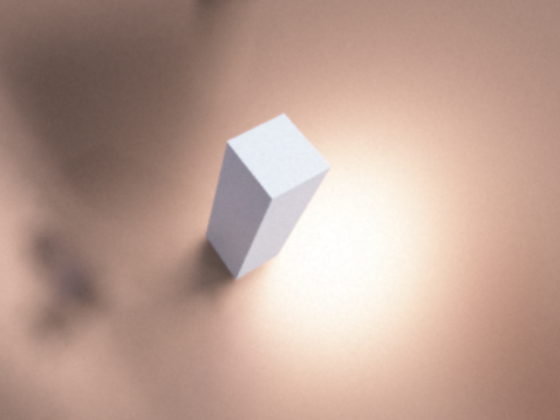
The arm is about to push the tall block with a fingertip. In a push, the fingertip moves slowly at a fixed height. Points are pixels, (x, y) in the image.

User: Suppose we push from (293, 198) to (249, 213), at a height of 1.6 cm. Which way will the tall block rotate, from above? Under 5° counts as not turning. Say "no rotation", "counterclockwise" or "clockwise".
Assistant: counterclockwise
